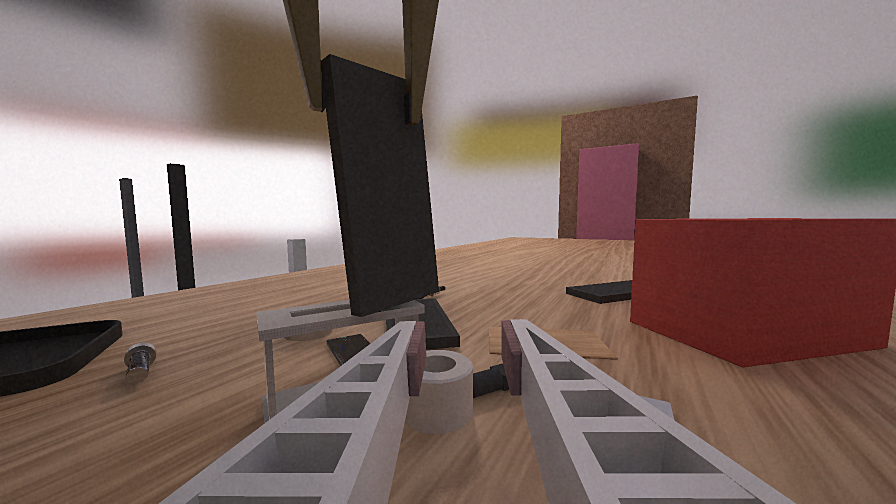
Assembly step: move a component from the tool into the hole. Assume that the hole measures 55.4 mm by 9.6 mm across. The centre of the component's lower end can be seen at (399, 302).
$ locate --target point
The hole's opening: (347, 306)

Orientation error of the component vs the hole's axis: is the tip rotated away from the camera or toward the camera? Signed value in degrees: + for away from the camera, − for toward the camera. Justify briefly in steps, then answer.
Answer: If it were straight, the component would be seen about 76° from end-on
It's seen about 77° from end-on
Its back end leans 77 - 76 = 1° away from the camera, so its tip points toward the camera
Answer: -1
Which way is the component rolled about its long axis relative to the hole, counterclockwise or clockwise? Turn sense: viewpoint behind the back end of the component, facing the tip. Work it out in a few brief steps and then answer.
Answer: Across its tip, its midline runs from (356, 316) to (434, 291)
Matched to the hole, that would run from (349, 313) to (442, 292)
So it's rolled about 17° counterclockwise
Answer: counterclockwise
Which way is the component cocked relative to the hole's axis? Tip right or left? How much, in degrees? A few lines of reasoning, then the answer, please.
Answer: Tip at (399, 302)
50 mm back along its center line: (389, 210)
If it were straight, that would be at (397, 209)
The difference has a component of 7.9 px left
At about 1.91 px/mm, that's 7.9 / 1.91 = 4.1 mm
Its back end leans asin(4.1 / 50) = 5° that way, so its tip points right
Answer: right, 5 degrees
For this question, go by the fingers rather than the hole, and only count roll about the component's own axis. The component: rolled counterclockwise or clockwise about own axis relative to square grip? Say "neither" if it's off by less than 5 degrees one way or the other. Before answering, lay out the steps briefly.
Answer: Across its tip, its midline runs from (356, 316) to (434, 291)
Square in the fingers, that would run from (349, 313) to (442, 292)
So it's rolled about 17° counterclockwise
Answer: counterclockwise
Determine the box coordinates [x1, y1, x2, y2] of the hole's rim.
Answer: [290, 297, 398, 316]
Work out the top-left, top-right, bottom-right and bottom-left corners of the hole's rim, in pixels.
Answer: (290, 312), (391, 297), (398, 301), (292, 316)
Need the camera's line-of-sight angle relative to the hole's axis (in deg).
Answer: 75 degrees
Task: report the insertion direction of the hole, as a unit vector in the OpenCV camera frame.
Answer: [0.01, 0.99, 0.10]
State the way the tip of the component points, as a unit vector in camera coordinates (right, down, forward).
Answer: [0.09, 0.99, 0.10]
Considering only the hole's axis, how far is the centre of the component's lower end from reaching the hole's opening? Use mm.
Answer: 1.9 mm
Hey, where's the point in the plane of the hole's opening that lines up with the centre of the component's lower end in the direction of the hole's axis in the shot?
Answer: (399, 305)
